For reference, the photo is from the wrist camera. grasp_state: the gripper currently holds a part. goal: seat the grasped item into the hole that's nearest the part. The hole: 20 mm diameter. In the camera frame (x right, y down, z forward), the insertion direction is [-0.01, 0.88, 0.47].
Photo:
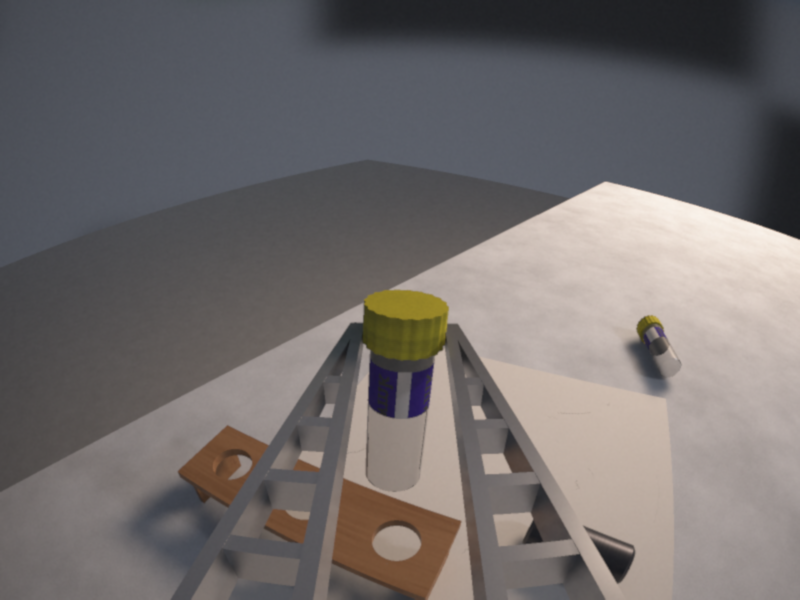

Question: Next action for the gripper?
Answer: Tilt the part's upper end 4° left and 8° towards the camera, pivoting on its leading end. Shift the part 1.3 mm right. Then guide it straight in.
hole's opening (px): (396, 539)
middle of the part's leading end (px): (392, 474)
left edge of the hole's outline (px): (371, 539)
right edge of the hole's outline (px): (421, 539)
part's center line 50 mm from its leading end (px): (403, 340)
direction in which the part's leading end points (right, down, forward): [-0.07, 0.94, 0.34]
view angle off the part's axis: 47°
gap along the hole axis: 43.6 mm
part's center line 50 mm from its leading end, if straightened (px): (391, 353)
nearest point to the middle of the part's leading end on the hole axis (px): (396, 475)
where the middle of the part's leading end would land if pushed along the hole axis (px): (393, 539)
